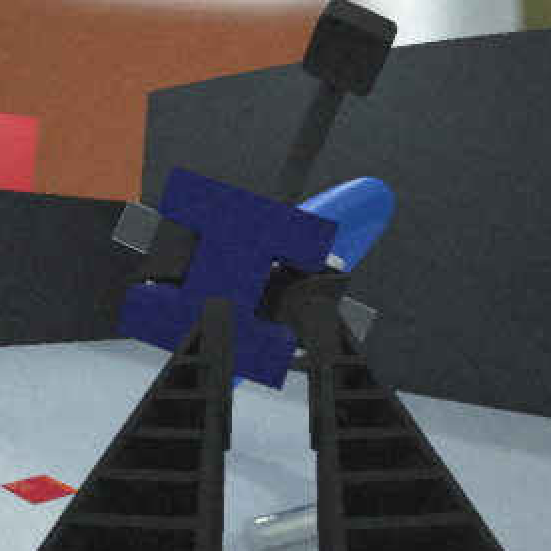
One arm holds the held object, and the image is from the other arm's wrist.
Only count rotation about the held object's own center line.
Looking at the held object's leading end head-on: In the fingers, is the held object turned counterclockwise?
Yes
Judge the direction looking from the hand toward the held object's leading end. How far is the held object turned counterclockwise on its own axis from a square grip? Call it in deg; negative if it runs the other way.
-5
